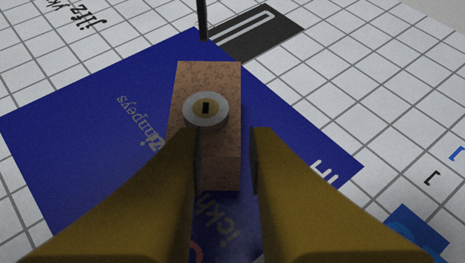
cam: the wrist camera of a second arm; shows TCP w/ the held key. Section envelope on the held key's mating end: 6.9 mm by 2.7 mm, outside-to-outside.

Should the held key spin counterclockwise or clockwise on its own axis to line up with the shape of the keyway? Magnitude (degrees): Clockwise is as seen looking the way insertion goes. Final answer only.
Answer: 0°

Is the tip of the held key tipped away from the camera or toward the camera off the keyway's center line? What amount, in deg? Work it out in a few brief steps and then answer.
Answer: If it were straight, the held key would be seen about 52° from end-on
It's seen about 52° from end-on
Its upper end leans 52 - 52 = 0°
Answer: 0°

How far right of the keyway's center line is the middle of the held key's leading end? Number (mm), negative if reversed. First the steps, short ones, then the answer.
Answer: Tip at [204, 40], keyway at [205, 107]
Gap along the axis ≈ 42.3 mm
Pushed straight in, it lands at [210, 114]
Its miss has a component of 3.9 px right
Scale that way ≈ 2.14 px/mm
Offset = 3.9 / 2.14 = 1.8 mm
Answer: 1.8

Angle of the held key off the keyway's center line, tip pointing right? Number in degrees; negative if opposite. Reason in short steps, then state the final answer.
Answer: Tip at [204, 40]
10 mm back along its center line: [202, 16]
If it were straight, that would be at [202, 16]
The difference has a component of 0.3 px left
At about 2.89 px/mm, that's 0.3 / 2.89 = 0.1 mm
Its upper end leans asin(0.1 / 10) = 1° that way, so its tip points right
Answer: 1

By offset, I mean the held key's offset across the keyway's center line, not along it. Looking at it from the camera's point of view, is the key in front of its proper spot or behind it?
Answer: front

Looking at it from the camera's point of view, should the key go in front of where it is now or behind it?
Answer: behind

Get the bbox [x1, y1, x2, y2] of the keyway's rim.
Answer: [201, 102, 209, 113]

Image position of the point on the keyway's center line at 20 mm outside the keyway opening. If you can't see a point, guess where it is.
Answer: [202, 77]

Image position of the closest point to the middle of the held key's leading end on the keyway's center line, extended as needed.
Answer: [199, 33]
